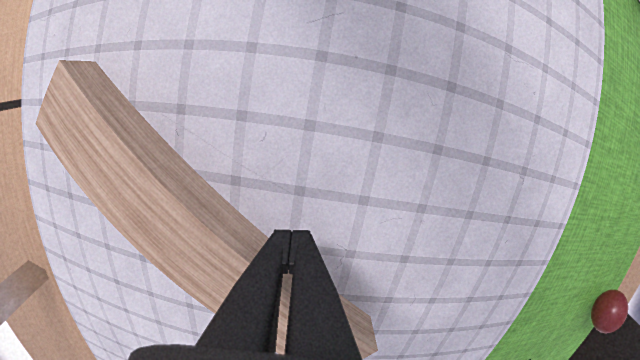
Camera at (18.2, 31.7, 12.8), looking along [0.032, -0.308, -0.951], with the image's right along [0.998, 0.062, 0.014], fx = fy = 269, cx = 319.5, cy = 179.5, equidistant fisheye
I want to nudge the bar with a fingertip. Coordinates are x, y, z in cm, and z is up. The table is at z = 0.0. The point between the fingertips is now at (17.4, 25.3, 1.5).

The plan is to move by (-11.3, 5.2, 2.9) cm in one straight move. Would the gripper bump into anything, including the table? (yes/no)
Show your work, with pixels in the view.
Path of the gripper's tip: (292, 235) to (53, 136)
Height above the table: 1.5 cm to 4.5 cm
After 2.1 cm, a finger hits the bar at (223, 242).
Answer: yes
